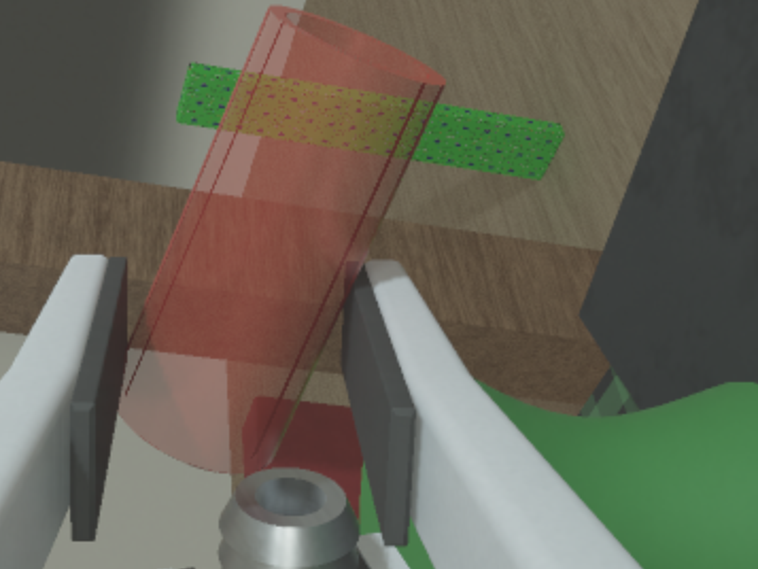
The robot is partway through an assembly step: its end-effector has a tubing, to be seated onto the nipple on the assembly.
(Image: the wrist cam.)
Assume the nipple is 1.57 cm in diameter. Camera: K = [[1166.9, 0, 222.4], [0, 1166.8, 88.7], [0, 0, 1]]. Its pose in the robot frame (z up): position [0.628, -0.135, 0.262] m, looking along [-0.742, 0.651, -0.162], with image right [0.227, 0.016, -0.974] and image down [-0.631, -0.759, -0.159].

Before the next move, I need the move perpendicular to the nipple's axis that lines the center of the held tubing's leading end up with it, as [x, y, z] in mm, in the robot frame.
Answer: [4.2, -2.4, -10.3]
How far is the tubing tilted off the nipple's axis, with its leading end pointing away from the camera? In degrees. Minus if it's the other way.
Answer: 1
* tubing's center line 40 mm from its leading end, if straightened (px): [199, 65]
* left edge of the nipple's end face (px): [235, 494]
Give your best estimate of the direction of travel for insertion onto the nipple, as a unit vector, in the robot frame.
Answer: [-0.77, -0.61, -0.17]
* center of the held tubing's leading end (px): [192, 418]
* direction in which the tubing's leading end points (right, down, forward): [-0.37, 0.90, 0.22]
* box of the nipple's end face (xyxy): [235, 467, 346, 527]
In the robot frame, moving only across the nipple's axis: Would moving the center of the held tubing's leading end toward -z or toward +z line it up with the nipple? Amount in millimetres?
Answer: -z, 10 mm
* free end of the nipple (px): [290, 496]
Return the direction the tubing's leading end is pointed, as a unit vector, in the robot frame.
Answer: [-0.81, -0.55, 0.19]
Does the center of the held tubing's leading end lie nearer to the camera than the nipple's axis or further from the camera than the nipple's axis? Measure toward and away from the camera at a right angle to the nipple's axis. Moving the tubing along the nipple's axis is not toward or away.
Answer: further
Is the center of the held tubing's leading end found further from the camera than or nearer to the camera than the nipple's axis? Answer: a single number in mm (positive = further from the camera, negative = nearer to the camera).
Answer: 3
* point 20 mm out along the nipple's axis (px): [296, 325]
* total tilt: 21 deg
